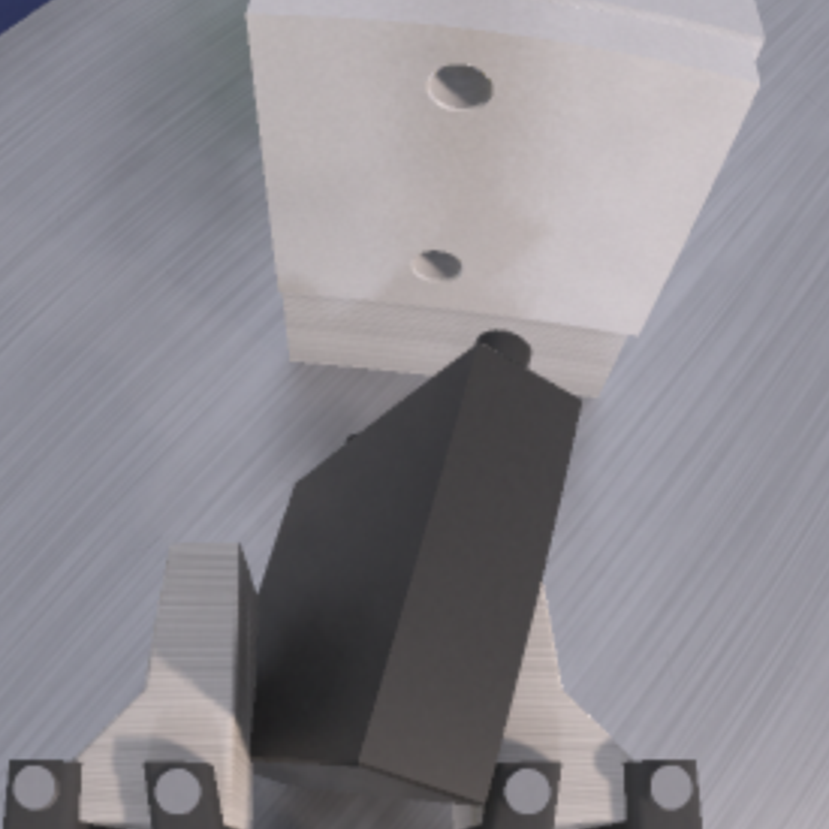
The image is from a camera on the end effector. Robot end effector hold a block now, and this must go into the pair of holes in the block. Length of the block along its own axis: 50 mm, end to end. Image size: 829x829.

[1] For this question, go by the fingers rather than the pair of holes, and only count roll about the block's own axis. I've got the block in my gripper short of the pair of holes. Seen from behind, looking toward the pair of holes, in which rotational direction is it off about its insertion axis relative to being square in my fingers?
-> Clockwise

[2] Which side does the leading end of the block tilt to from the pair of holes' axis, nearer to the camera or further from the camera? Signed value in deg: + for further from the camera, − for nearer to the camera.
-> 0

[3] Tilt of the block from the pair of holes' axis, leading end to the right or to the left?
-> Right

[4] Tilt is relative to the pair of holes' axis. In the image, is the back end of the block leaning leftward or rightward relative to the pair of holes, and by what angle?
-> Leftward, 10°

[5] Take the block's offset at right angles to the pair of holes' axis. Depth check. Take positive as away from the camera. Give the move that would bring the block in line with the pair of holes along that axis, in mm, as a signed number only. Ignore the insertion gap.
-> -7.5

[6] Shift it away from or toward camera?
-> Toward

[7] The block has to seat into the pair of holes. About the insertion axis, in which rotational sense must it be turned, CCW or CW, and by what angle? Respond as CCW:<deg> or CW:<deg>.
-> CCW:24

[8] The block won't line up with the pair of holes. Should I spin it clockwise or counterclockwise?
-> Spin it 24° counterclockwise.

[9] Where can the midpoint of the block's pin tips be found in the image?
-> (427, 398)

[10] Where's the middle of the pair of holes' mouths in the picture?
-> (447, 187)

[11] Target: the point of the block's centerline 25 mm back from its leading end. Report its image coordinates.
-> (374, 575)

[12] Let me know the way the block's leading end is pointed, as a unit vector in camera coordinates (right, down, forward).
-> [0.28, -0.93, 0.23]

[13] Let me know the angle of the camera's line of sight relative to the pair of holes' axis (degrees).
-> 47

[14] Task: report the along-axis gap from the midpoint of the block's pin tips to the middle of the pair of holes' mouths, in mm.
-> 30.6

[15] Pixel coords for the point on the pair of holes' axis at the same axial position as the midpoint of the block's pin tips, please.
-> (430, 368)

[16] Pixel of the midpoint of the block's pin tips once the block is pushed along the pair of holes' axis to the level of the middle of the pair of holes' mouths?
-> (444, 221)
